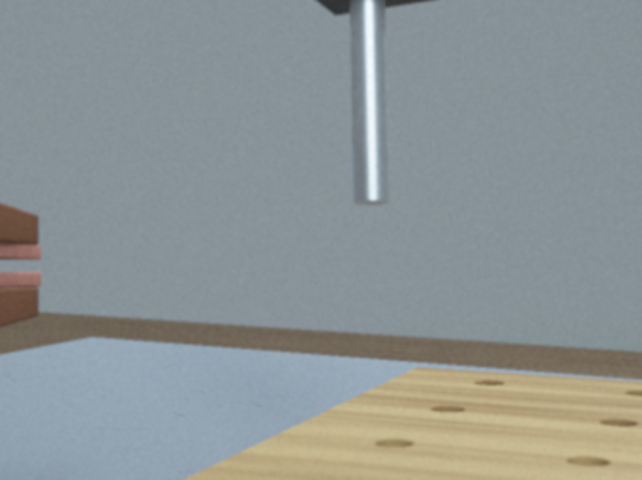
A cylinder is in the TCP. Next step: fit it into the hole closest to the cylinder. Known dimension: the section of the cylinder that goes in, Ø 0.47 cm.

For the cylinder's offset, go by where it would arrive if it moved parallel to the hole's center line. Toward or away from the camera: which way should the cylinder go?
Away from the camera

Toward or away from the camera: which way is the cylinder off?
Toward the camera

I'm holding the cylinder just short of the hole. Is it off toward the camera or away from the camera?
It's off toward the camera.

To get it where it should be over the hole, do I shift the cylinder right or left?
right

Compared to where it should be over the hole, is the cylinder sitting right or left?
left

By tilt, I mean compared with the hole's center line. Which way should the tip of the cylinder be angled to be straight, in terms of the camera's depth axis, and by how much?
Away from the camera, 10°

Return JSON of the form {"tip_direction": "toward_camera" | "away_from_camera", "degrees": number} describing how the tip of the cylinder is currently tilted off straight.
{"tip_direction": "toward_camera", "degrees": 10}
